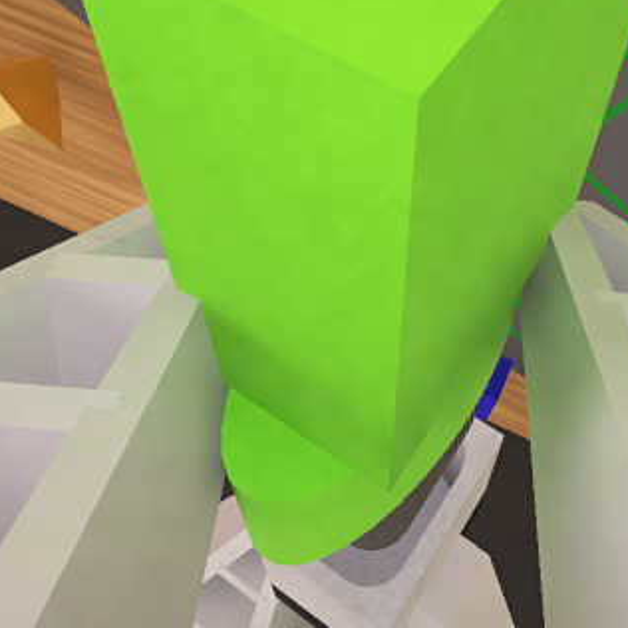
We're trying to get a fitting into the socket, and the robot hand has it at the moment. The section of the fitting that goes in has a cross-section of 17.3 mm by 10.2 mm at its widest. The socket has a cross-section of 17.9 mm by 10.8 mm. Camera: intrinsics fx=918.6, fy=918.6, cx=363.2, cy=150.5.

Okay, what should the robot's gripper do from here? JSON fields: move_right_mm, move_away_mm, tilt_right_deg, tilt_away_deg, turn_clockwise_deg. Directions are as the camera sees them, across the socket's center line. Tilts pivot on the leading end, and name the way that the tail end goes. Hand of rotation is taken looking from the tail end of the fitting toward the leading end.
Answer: {"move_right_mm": -0.2, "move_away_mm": -0.1, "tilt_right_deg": 0, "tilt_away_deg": 0, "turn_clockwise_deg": 0}
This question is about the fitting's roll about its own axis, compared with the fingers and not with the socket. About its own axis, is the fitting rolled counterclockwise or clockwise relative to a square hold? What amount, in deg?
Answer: clockwise, 30°
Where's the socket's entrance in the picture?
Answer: (384,485)
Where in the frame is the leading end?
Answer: (388,447)
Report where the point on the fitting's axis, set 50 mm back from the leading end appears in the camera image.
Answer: (416,43)
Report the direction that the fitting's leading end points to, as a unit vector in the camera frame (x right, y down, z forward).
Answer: [0.00, 0.61, 0.79]
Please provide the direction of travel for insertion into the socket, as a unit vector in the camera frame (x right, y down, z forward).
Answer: [0.00, 0.61, 0.79]
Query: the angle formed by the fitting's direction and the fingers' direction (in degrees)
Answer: 65°
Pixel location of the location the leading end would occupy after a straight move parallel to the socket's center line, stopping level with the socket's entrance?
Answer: (386,484)
